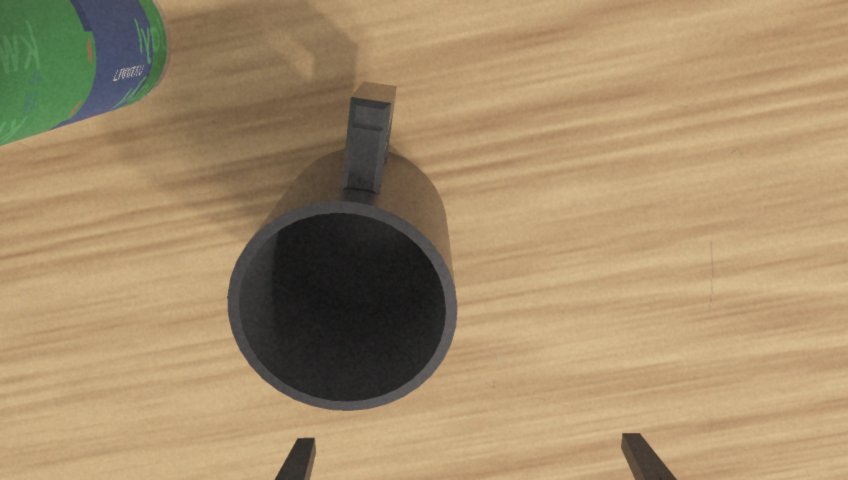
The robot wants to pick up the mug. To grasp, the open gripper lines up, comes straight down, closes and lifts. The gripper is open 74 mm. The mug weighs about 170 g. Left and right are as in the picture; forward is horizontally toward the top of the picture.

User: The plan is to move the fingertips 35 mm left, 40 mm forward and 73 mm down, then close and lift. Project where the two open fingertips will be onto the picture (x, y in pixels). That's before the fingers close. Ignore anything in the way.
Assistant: (233, 204) and (461, 200)

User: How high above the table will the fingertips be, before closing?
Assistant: 56 mm

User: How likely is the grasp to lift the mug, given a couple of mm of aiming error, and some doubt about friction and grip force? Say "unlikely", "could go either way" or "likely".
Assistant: likely
